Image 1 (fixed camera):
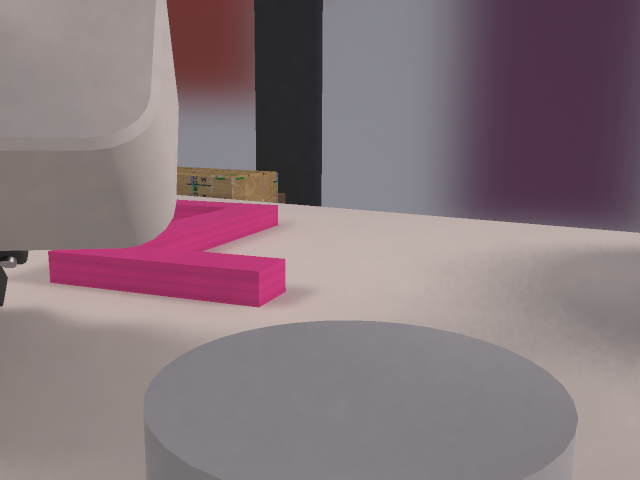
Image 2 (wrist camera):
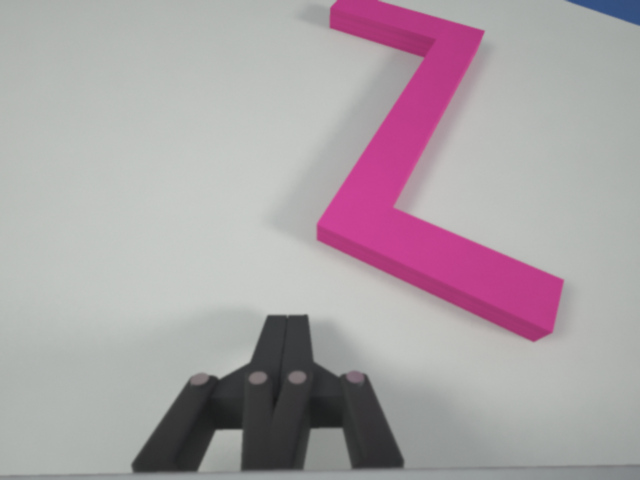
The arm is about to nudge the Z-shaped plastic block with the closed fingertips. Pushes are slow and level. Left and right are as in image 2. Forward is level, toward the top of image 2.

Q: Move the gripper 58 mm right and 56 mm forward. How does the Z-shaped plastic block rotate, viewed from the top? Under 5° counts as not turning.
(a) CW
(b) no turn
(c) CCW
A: c
